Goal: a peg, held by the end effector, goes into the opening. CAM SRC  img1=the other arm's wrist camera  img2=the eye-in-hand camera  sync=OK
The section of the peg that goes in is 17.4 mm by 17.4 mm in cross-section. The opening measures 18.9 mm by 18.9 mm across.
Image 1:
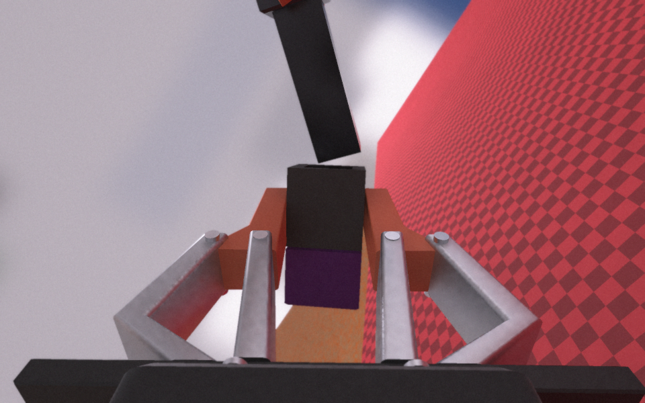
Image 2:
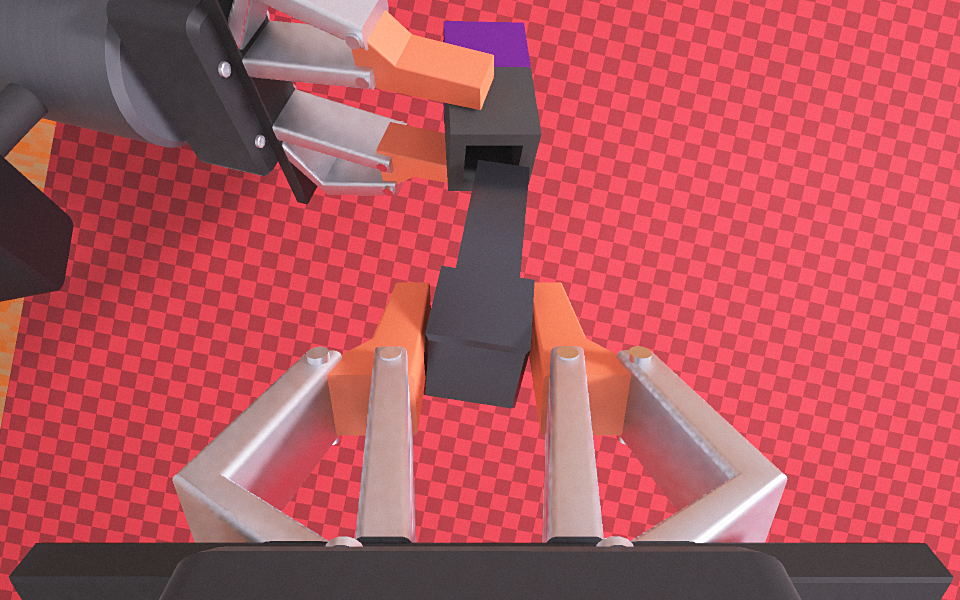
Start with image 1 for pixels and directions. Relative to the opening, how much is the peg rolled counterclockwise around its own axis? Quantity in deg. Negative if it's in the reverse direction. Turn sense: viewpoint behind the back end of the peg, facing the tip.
-0.9
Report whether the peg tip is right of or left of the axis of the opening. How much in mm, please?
Right, 4.3 mm
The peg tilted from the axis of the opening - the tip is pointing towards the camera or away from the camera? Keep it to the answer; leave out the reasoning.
Away
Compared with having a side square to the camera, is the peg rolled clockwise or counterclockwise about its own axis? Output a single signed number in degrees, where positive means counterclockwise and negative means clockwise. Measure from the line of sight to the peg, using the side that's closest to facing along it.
-5.7
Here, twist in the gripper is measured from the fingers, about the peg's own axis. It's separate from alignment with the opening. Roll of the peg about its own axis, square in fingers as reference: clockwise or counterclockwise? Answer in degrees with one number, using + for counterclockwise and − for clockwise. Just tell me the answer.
-5.9
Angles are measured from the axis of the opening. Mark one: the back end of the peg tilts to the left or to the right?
left
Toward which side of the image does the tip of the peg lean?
Right
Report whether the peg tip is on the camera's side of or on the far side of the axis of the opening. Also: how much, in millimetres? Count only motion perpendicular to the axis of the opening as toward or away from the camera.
Far side, 2.8 mm
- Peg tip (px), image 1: [340, 152]
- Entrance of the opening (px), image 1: [329, 166]
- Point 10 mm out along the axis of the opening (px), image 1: [330, 142]
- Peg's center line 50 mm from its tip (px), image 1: [304, 26]
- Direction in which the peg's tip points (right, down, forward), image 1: [0.28, 0.91, 0.30]
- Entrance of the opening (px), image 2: [491, 164]
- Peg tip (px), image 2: [500, 185]
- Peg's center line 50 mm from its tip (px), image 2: [485, 285]
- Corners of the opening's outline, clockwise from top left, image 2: [466, 145], [523, 145], [515, 181], [462, 182]
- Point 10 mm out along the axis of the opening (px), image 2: [494, 187]
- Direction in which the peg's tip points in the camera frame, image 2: [0.11, -0.71, 0.70]
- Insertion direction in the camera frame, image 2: [-0.07, -0.89, 0.45]
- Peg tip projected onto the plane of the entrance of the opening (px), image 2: [499, 172]
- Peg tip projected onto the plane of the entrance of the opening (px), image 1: [339, 166]
